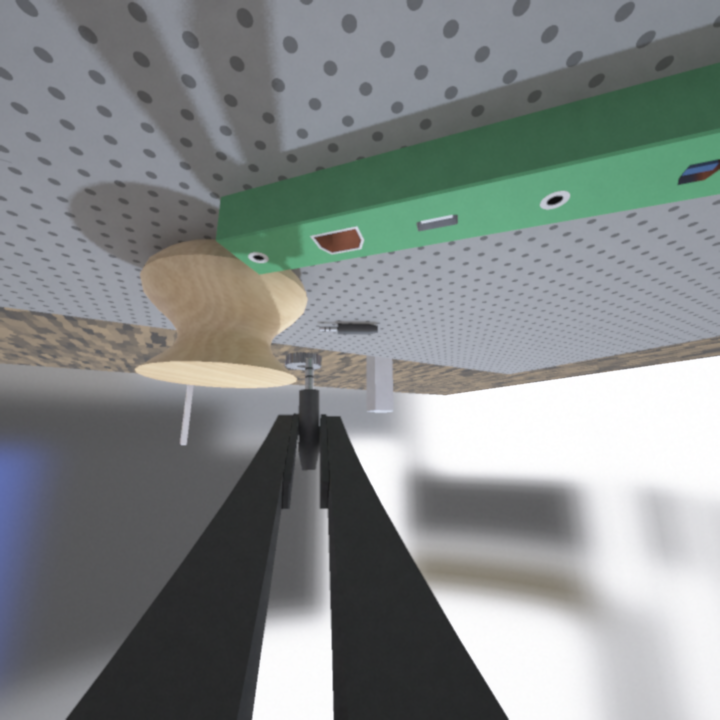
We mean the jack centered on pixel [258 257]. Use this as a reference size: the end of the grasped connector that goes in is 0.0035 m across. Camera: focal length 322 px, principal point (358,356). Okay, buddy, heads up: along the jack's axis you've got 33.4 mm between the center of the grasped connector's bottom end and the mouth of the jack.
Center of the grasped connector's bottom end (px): (309,358)
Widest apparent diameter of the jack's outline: 12 px
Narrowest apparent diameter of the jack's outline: 6 px
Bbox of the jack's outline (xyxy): [252, 254, 264, 260]
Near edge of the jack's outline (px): (258,254)
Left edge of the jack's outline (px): (252,257)
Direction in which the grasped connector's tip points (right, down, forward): [-0.04, -0.96, 0.28]
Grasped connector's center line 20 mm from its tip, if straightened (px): (307,405)
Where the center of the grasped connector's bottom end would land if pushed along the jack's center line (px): (311,286)
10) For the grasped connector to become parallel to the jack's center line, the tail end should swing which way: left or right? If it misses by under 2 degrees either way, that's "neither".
neither
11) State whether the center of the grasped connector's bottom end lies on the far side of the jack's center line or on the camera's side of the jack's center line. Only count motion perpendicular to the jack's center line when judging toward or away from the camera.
Far side
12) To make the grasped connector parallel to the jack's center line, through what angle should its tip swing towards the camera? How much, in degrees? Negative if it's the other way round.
3.2
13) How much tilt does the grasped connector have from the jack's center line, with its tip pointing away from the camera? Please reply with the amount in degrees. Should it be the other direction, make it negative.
3.2
